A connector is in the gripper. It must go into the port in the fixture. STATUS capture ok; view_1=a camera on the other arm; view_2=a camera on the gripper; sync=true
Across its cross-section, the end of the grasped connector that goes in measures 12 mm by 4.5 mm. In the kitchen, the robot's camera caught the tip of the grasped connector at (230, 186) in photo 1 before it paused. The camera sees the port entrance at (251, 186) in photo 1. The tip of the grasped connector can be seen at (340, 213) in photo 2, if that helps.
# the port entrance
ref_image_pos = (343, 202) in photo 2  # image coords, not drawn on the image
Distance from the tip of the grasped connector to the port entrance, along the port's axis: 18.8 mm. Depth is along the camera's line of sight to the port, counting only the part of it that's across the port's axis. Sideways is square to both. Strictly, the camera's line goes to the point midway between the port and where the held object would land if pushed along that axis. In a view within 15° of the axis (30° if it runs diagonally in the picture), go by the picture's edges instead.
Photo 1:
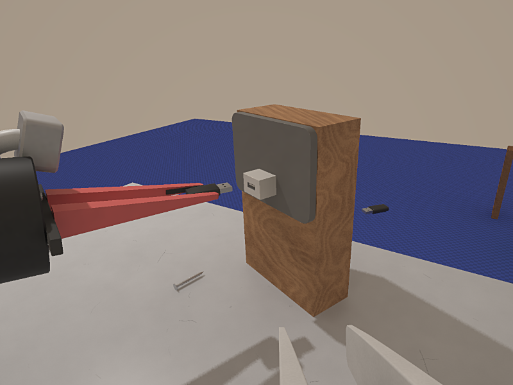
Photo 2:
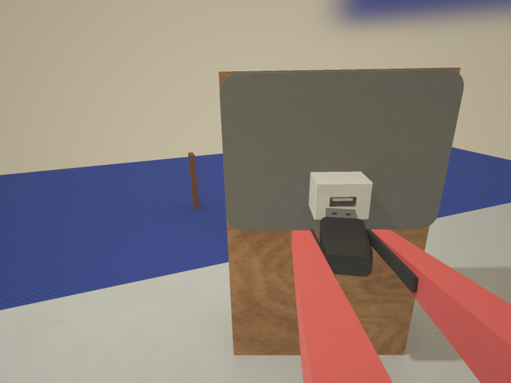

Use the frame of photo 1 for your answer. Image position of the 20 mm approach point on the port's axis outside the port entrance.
(232, 191)
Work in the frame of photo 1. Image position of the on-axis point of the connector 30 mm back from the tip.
(197, 193)
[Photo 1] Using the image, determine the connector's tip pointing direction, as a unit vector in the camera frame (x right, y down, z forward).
[0.91, -0.19, 0.37]
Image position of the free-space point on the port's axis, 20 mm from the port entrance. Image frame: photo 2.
(355, 220)
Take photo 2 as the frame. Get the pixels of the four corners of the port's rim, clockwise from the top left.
(330, 197), (356, 196), (355, 206), (329, 207)
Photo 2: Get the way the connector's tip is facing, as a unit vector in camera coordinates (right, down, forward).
[0.19, -0.34, 0.92]
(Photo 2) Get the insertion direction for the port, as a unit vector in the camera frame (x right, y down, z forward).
[0.01, -0.35, 0.94]
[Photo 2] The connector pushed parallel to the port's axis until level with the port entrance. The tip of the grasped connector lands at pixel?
(330, 196)
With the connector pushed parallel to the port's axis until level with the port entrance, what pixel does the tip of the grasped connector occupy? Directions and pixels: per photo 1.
(247, 181)
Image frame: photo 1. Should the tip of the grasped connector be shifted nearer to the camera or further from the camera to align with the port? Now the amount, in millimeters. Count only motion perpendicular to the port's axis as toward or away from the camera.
nearer, 4.4 mm
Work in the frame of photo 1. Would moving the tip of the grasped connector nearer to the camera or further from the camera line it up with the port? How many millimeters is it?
nearer, 4.4 mm
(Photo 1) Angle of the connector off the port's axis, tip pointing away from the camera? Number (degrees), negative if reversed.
-9
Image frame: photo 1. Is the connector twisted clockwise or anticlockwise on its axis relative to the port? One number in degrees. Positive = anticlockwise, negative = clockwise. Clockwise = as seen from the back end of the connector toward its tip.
0
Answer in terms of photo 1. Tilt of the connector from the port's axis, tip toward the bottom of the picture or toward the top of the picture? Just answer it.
down
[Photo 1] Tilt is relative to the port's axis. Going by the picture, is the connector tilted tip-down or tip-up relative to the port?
tip-down
